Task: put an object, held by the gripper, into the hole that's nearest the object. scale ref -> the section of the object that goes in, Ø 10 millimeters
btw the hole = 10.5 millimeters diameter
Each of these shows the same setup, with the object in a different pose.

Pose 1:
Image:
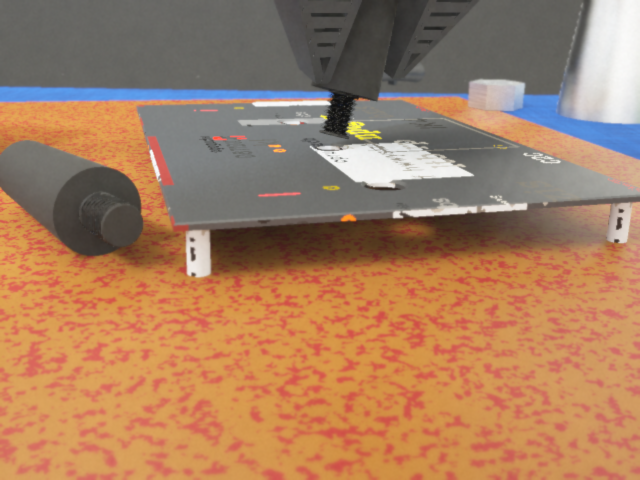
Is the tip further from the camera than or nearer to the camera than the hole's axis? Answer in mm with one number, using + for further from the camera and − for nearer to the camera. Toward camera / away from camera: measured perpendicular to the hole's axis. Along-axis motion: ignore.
-1.3
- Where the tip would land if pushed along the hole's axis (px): (333, 148)

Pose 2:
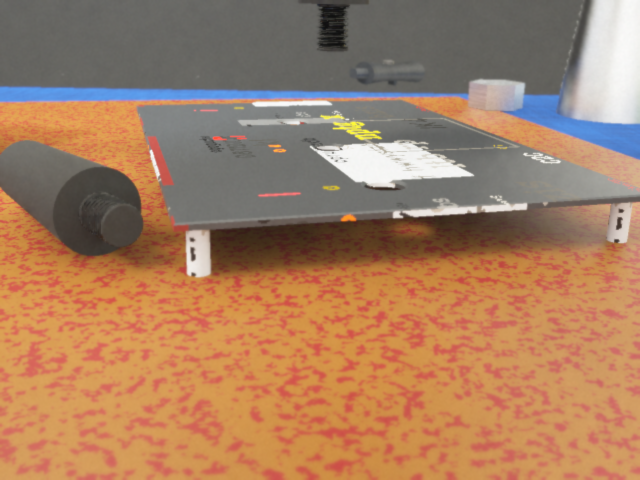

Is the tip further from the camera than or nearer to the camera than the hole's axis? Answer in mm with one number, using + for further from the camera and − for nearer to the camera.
0.0
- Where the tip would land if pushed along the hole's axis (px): (330, 147)

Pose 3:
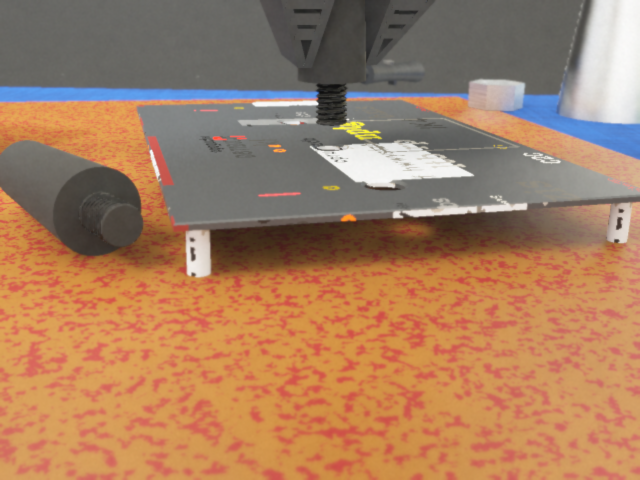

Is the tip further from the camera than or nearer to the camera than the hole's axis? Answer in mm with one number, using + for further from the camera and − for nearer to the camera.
2.1
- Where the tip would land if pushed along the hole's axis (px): (330, 145)

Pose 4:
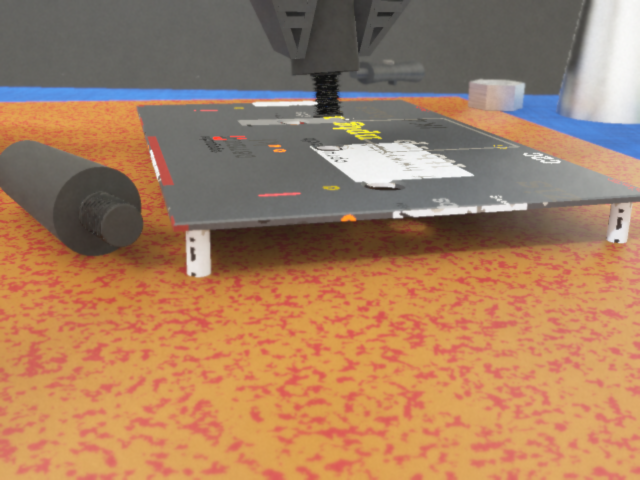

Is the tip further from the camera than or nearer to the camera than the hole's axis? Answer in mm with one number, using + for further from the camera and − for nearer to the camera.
1.3
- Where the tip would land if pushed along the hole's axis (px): (327, 146)

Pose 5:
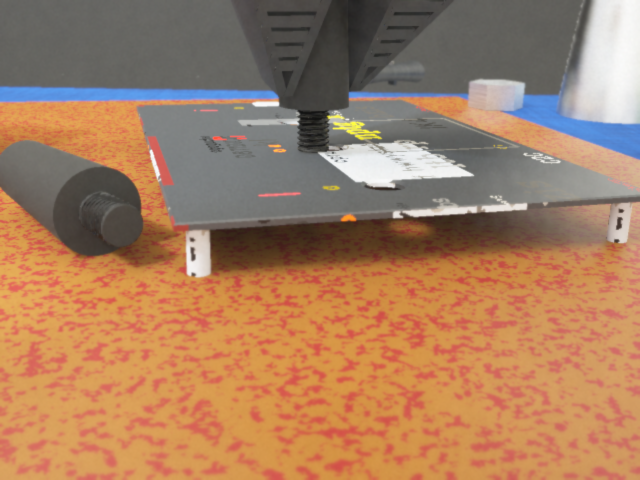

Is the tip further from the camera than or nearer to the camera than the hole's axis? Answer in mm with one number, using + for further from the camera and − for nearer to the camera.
-6.7
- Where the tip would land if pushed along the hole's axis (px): (313, 151)

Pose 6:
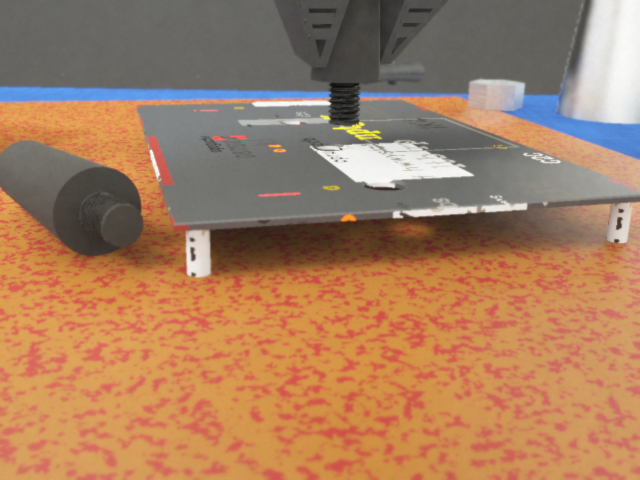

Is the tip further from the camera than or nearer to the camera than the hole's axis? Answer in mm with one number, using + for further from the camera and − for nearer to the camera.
0.3
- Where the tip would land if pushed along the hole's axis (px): (343, 147)

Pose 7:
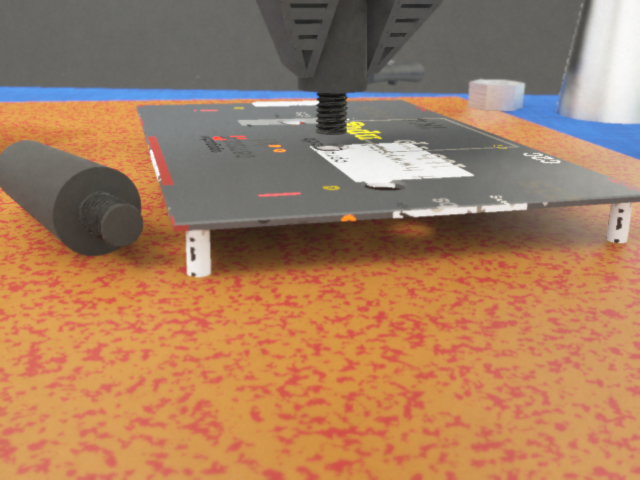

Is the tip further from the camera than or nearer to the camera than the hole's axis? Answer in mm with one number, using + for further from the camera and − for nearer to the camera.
0.0
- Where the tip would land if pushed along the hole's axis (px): (330, 147)

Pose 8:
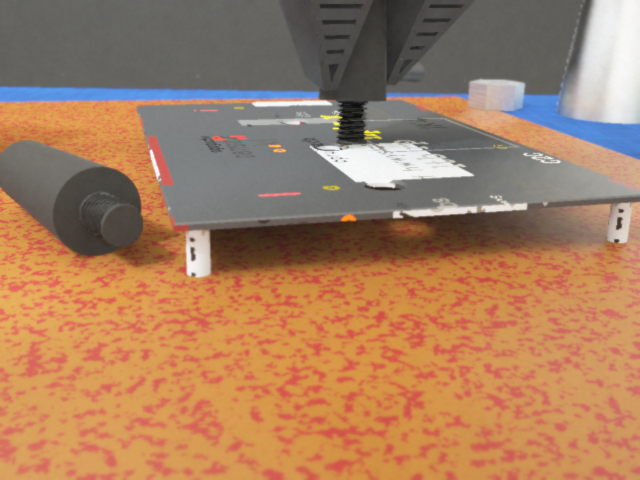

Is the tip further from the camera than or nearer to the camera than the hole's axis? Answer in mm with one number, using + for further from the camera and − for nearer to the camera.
1.6
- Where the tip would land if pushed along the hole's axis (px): (351, 146)
